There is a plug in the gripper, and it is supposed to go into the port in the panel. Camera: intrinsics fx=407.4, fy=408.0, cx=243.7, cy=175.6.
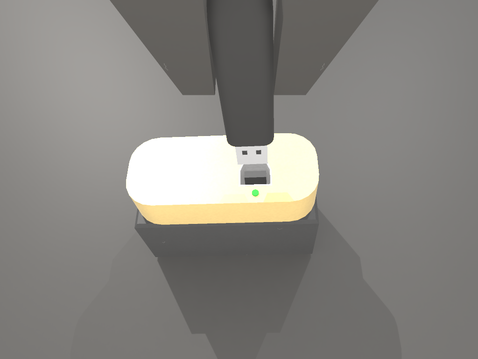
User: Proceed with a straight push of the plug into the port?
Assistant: Yes. It's lined up and straight, so guide it straight in.
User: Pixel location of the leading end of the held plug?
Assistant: (252, 153)
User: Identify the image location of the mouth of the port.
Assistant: (255, 172)
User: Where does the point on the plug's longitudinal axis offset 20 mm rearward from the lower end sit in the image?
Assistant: (248, 103)
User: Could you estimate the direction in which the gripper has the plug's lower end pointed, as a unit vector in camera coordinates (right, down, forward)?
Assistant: [0.07, 0.51, 0.86]
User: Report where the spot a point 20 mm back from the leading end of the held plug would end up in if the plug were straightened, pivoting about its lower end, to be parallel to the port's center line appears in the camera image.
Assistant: (248, 103)
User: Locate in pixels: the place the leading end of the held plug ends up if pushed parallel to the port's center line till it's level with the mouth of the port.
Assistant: (254, 172)
